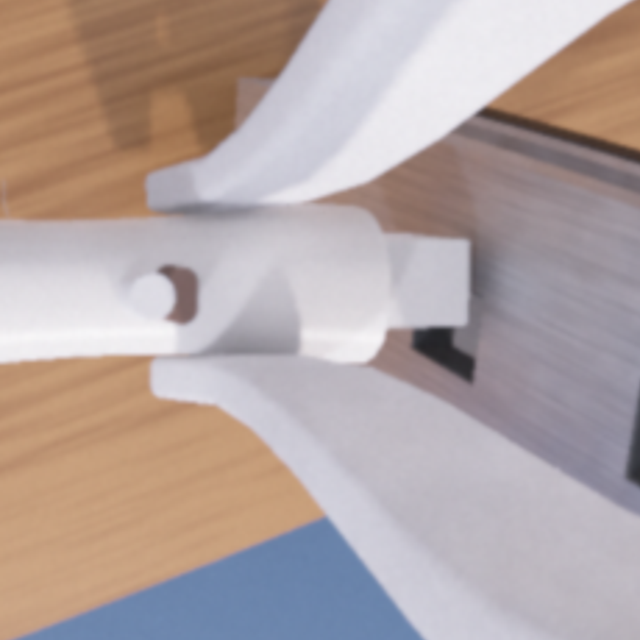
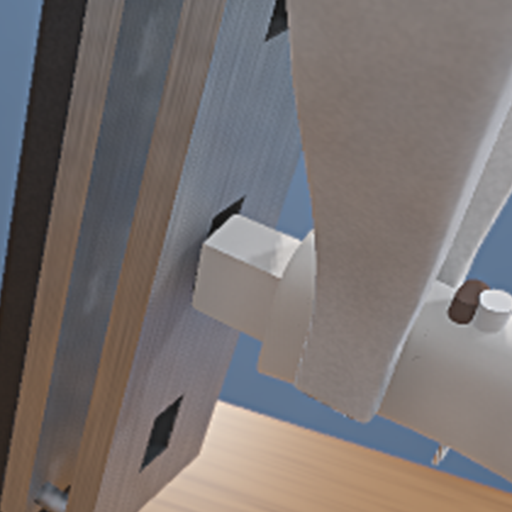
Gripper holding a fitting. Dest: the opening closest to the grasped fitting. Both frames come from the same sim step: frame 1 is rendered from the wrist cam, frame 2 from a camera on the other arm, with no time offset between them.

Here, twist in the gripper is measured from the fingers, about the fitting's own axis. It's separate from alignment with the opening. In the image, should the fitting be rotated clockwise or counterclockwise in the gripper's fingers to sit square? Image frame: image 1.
counterclockwise
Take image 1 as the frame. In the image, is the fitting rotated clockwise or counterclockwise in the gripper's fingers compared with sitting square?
clockwise
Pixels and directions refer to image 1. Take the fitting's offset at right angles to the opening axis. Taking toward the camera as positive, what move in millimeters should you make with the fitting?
-2 mm
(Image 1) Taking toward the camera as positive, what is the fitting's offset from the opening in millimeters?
2 mm
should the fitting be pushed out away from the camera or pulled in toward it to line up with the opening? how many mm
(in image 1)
pushed out away from the camera, 2 mm
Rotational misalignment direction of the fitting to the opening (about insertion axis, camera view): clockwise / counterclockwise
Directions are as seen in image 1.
counterclockwise
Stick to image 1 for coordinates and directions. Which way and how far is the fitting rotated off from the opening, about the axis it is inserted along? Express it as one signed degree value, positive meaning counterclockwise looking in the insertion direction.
+10°
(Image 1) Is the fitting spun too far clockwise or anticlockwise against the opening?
anticlockwise
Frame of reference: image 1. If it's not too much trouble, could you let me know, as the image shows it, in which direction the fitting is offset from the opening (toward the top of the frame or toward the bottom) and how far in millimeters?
Toward the top of the frame, 5 mm
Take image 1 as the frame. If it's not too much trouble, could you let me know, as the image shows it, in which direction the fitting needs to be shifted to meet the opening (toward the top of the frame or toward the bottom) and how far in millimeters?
Toward the bottom of the frame, 5 mm
